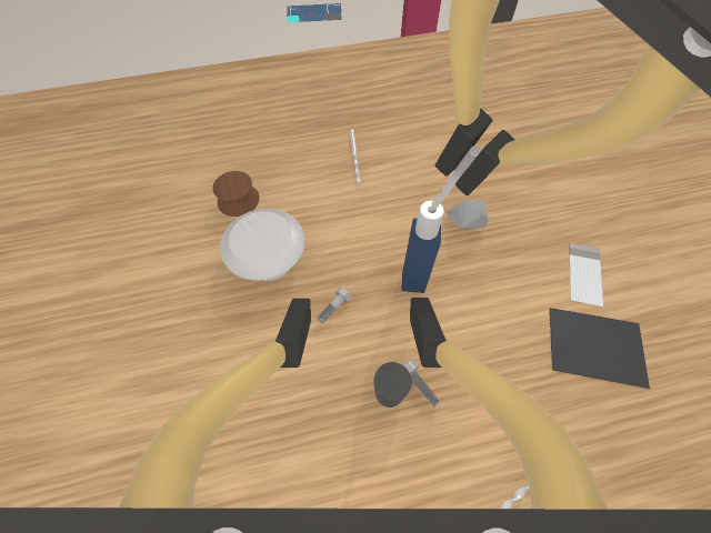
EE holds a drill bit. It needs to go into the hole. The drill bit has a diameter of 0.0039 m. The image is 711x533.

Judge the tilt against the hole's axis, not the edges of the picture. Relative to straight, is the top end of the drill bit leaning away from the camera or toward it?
It leans 18 degrees toward the camera.
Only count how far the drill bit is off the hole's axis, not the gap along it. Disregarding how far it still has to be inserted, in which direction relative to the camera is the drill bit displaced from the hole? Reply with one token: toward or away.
toward
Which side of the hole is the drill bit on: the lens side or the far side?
the lens side
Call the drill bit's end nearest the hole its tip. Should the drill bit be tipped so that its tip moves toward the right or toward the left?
Its tip should move toward the right.
